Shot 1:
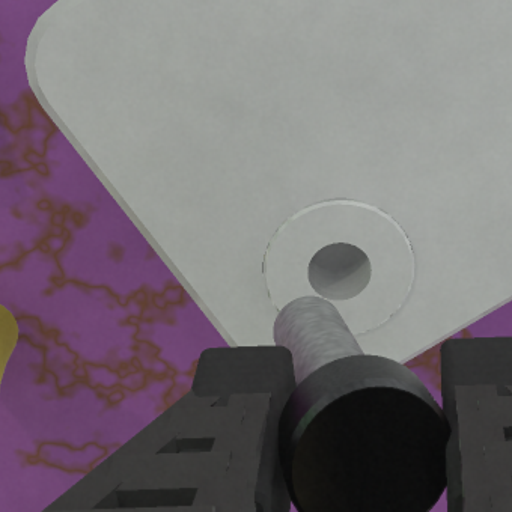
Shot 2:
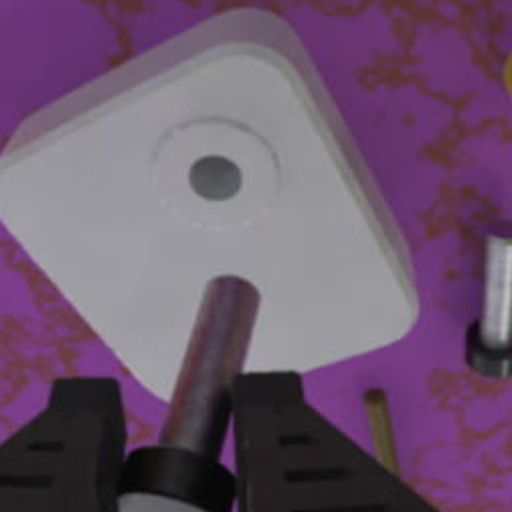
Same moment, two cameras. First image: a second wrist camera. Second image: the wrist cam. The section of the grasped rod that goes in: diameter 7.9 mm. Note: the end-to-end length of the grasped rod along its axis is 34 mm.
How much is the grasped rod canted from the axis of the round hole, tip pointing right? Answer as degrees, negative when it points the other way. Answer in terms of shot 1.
-8
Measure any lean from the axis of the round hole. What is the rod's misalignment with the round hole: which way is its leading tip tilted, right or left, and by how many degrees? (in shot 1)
Left, 8 degrees
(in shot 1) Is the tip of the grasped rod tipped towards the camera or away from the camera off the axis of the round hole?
away
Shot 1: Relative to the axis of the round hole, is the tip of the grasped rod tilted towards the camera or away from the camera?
away
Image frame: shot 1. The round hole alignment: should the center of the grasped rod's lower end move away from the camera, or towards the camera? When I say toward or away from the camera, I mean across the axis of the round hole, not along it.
away
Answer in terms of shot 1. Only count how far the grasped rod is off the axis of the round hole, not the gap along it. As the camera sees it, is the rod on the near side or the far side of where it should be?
the near side
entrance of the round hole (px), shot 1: [339, 271]
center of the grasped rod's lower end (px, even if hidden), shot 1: [307, 327]
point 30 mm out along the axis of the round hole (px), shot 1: [355, 397]
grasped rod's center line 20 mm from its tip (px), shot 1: [339, 395]
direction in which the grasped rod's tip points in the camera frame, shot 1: [-0.25, -0.13, 0.96]
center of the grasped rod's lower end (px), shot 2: [234, 289]
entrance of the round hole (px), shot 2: [215, 178]
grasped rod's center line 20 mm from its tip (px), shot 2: [199, 413]
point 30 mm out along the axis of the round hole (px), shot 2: [192, 307]
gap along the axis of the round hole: 21.5 mm
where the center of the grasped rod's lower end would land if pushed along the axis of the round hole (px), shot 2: [244, 201]
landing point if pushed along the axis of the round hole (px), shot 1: [303, 247]
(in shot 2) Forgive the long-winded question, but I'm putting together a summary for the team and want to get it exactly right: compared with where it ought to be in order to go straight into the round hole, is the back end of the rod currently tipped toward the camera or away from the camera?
Away
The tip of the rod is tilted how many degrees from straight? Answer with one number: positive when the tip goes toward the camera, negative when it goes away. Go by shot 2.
+11°
